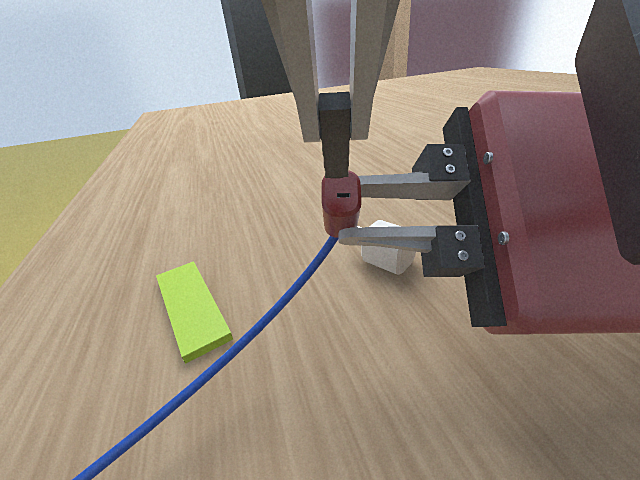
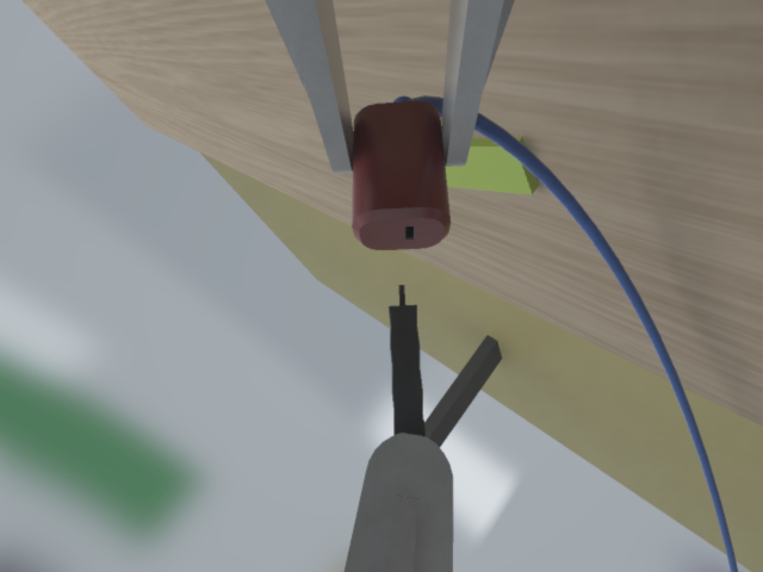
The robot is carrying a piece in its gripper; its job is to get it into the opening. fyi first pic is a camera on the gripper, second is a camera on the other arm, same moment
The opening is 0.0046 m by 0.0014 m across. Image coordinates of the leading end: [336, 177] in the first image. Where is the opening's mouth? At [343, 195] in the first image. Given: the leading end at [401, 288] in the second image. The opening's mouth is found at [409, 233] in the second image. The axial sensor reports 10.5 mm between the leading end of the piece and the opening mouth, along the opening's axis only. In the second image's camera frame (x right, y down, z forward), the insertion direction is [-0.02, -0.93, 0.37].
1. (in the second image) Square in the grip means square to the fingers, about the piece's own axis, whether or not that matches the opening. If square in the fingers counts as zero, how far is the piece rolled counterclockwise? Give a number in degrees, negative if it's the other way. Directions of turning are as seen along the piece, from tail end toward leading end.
0
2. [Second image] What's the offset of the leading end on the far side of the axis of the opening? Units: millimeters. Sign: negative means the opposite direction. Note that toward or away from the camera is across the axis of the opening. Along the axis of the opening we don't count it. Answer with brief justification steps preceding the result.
The second image: leading end at [401, 288], opening at [409, 233]
The first image: leading end at [336, 177], opening at [343, 195]
Let g be the gap along the axis, d the offset away from the second image's camera, and s the offset to the right in the second image
s ≈ -2.0 mm
In the second image it looks 10.3 mm out along the axis: 0.87 g + 0.5 d + 0.01 s = 10.3
In the first image it looks -2.7 mm across the axis (right is positive): -1.0 d + 0.09 s = -2.7
Solving: g = 10.4 mm, d = 2.5 mm
=> +2.5
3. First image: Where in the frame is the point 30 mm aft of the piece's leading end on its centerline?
[334, 120]
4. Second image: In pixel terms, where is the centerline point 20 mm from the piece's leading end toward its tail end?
[407, 398]
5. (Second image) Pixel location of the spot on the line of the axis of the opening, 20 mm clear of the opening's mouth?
[415, 333]
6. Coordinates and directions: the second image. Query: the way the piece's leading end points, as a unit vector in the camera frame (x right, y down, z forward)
[-0.03, -0.93, 0.36]
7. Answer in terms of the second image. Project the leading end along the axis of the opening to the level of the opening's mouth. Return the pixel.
[399, 239]
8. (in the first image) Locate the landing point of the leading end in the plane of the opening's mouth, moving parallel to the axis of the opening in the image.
[336, 190]
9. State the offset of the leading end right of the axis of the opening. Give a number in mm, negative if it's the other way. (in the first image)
-2.6
